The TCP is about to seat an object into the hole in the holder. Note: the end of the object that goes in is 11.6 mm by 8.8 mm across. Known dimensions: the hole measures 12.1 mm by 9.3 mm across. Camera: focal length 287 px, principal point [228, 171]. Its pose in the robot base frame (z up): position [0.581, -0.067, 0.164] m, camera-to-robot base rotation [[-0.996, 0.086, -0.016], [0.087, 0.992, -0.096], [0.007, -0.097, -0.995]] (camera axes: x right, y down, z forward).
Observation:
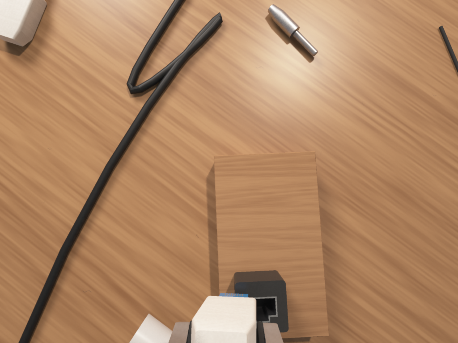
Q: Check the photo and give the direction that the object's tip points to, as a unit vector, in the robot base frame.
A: [-0.10, 0.09, -0.99]
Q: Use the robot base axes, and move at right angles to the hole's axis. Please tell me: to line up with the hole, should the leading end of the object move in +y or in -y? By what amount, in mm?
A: +y, 4.3 mm
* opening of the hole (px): [261, 307]
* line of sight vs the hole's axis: 21 degrees
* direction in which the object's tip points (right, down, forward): [0.10, 0.18, 0.98]
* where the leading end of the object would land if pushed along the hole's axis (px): [234, 299]
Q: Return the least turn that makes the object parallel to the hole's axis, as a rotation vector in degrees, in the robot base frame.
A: [-5, -6, 0]
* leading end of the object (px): [234, 301]
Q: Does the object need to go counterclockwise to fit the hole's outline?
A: Yes
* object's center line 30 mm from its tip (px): [226, 327]
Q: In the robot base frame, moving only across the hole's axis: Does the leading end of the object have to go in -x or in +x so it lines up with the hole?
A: -x
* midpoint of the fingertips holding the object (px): [226, 330]
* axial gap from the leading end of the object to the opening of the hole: 3.2 mm
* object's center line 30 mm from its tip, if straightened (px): [236, 335]
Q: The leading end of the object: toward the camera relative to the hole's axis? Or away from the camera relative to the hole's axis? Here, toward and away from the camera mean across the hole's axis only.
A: toward
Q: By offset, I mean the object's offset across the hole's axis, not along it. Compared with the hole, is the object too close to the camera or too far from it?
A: Too close
